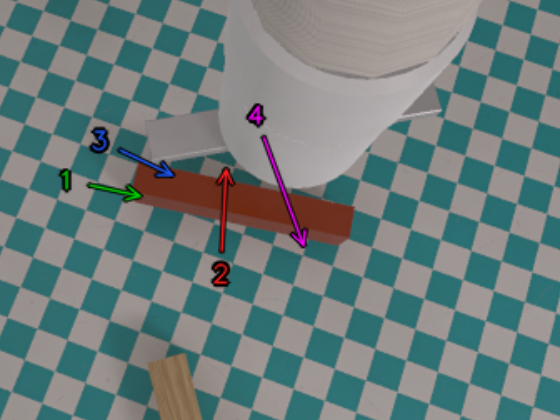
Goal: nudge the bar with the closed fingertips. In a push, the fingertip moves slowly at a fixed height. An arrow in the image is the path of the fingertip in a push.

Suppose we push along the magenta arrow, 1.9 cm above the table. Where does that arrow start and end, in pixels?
From (263, 137) to (303, 244)

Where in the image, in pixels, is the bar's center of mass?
(240, 204)

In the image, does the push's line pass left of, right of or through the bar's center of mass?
Right of it

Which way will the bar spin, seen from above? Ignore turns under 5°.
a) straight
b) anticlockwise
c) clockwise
c
